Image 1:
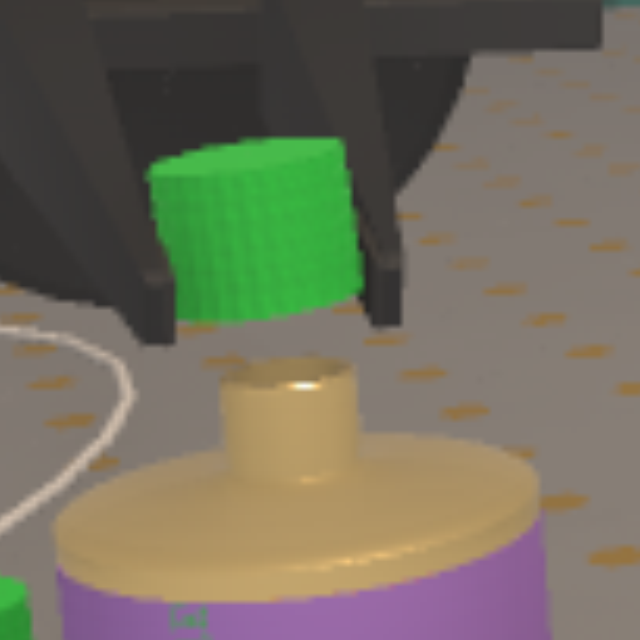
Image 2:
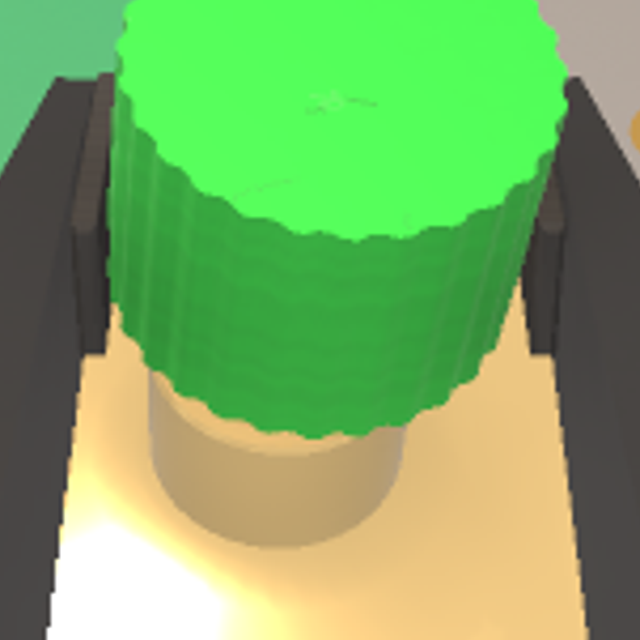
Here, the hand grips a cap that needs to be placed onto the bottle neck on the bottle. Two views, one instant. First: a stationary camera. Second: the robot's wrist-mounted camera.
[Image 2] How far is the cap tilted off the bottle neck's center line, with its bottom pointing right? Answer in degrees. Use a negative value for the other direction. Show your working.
Bottom at (308, 268)
10 mm back along its center line: (330, 141)
If it were straight, that would be at (318, 138)
The difference has a component of 12.4 px right
At about 21.21 px/mm, that's 12.4 / 21.21 = 0.6 mm
Its upper end leans asin(0.6 / 10) = 3° that way, so its bottom points left
Answer: -3
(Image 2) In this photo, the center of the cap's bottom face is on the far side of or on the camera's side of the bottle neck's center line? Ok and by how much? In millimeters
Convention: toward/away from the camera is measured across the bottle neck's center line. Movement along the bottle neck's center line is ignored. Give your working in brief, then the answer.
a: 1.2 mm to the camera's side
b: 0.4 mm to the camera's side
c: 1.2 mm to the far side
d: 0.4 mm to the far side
Image 2: bottom at (308, 268), bottle neck at (282, 339)
Image 1: bottom at (267, 299), bottle neck at (286, 371)
Let g be the gap along the axis, d the offset away from image 2's camera, and s the offset to the right in image 2
s ≈ 1.1 mm
In image 2 it looks 3.7 mm out along the axis: 0.59 g + 0.81 d - 0.01 s = 3.7
In image 1 it looks 7.9 mm out along the axis: 0.97 g - 0.22 d - 0.02 s = 7.9
Solving: g = 7.9 mm, d = -1.2 mm
Answer: a
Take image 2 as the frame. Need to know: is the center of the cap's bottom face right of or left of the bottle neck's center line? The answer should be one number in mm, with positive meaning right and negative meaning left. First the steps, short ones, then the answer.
Bottom at (308, 268), bottle neck at (282, 339)
Gap along the axis ≈ 7.8 mm
Pushed straight on, it lands at (302, 358)
Its miss has a component of 21.0 px right
Scale that way ≈ 18.67 px/mm
Offset = 21.0 / 18.67 = 1.1 mm
Answer: 1.1
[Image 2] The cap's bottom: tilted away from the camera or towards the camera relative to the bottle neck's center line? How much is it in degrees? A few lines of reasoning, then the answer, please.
Bottom at (308, 268)
10 mm back along its center line: (330, 141)
If it were straight, that would be at (318, 138)
The difference has a component of 2.5 px towards the camera
At about 15.75 px/mm, that's 2.5 / 15.75 = 0.2 mm
Its upper end leans asin(0.2 / 10) = 1° that way, so its bottom points away from the camera
Answer: away, 1 degree
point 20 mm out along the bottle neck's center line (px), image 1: (269, 188)
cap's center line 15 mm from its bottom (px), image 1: (246, 162)
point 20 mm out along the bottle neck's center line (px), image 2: (297, 87)
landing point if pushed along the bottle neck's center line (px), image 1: (274, 370)
